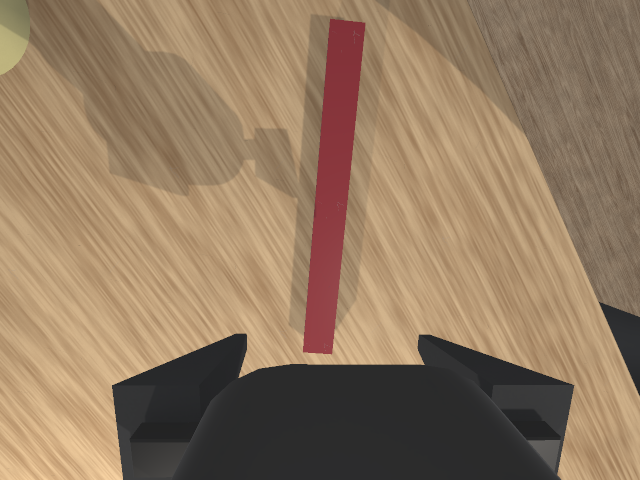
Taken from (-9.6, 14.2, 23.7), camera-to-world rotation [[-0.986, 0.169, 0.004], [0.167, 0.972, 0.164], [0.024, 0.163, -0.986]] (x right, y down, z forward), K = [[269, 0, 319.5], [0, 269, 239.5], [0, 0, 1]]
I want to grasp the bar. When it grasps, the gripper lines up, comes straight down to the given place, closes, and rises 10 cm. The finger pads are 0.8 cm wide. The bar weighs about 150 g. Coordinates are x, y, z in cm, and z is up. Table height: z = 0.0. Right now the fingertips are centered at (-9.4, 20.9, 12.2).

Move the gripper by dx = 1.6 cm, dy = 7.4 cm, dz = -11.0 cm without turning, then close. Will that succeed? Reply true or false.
false

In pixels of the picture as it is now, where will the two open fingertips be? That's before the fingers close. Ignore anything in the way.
(276, 353) and (363, 353)
